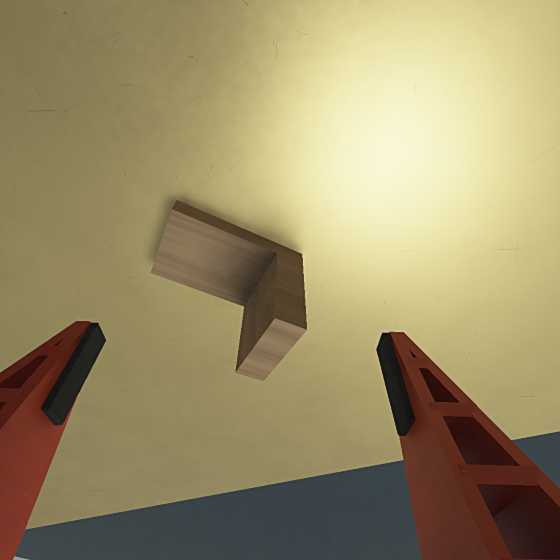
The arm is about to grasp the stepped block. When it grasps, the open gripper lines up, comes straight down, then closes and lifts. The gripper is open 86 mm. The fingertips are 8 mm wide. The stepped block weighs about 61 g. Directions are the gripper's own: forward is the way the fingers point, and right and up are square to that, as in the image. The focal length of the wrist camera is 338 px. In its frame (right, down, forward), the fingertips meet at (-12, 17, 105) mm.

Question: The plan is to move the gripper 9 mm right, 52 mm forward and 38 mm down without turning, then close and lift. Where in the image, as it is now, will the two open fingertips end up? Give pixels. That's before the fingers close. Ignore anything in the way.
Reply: (186, 303) and (357, 309)

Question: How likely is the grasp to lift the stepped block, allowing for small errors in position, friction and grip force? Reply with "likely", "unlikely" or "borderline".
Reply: unlikely

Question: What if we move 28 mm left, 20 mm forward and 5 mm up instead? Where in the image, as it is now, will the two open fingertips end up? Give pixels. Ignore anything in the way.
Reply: (40, 275) and (288, 284)

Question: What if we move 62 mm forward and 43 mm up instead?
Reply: (135, 124) and (368, 134)
